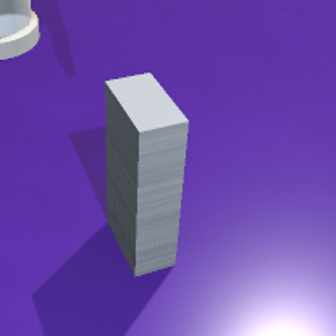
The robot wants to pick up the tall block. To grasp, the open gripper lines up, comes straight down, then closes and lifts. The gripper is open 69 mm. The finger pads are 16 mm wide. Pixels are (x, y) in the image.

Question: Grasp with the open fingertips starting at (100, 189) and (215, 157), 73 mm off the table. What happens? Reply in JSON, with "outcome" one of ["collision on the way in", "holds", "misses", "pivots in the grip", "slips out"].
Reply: {"outcome": "holds"}
